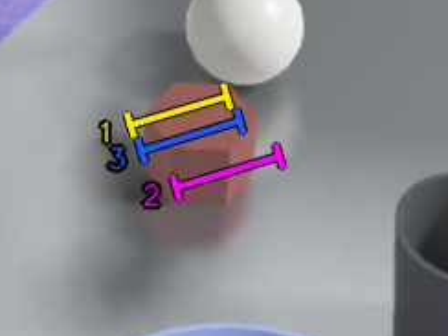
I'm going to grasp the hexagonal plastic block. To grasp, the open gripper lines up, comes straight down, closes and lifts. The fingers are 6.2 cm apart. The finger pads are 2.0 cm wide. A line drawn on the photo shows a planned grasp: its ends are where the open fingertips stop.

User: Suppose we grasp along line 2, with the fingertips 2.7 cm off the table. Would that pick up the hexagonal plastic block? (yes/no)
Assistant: no
